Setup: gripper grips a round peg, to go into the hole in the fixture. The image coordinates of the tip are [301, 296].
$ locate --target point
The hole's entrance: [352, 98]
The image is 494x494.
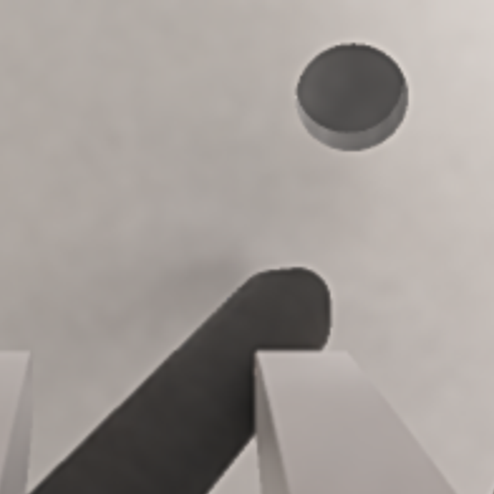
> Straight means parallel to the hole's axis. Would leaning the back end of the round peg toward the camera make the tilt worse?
Yes
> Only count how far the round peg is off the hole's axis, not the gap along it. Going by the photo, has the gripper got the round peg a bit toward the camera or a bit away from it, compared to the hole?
A bit away from the camera, 13.0 mm.
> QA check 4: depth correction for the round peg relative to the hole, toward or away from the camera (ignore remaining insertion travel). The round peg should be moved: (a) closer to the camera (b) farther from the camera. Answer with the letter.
a
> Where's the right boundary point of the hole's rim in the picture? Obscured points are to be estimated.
[408, 91]
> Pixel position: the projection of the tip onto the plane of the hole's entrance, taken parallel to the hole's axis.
[298, 255]
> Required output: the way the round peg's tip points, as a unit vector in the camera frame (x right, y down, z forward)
[0.37, -0.34, 0.86]
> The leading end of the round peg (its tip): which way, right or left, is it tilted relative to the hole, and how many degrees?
Right, 19°
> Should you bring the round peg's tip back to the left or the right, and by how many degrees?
The left, 19°
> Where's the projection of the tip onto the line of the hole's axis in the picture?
[358, 130]
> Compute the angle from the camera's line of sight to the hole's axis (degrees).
17
